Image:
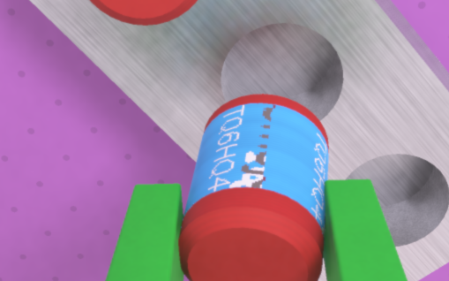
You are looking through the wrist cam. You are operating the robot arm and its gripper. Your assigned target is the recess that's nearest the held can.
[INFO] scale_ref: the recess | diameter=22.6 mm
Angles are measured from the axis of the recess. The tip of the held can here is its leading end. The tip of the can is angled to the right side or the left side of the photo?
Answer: It is angled to the right side.
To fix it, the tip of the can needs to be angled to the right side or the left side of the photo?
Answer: It needs to be angled to the left side.
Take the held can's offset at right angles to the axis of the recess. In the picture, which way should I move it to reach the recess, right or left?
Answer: right
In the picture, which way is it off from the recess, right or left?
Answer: left
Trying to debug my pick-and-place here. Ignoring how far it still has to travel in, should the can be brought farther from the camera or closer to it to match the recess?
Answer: Closer
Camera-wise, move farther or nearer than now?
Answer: Nearer
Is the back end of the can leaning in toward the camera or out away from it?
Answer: away
